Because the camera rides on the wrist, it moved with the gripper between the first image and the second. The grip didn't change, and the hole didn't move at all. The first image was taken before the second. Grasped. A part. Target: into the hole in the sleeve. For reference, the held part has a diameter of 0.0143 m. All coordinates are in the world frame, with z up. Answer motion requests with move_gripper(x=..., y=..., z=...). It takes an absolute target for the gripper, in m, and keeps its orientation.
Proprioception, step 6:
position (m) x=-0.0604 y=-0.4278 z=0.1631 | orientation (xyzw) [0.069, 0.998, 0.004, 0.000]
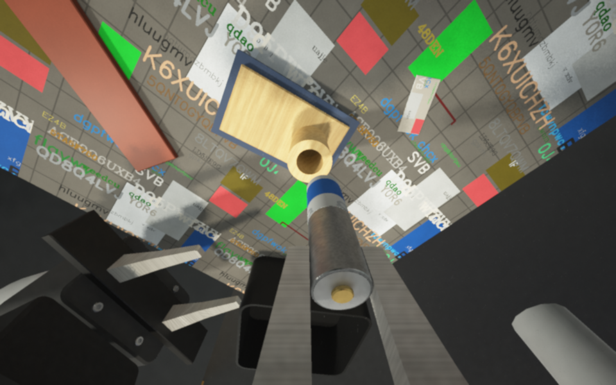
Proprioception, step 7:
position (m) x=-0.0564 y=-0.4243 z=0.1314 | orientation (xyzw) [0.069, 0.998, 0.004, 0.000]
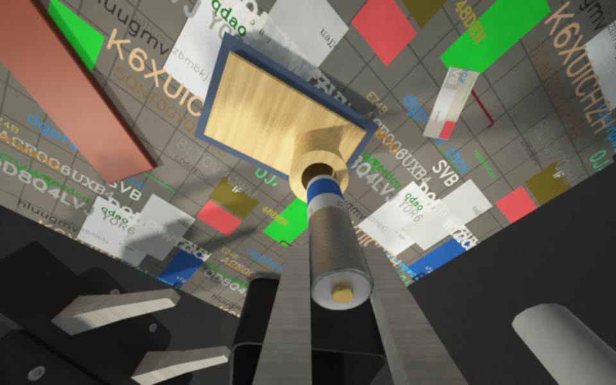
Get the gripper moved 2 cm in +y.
move_gripper(x=-0.0564, y=-0.4043, z=0.1314)
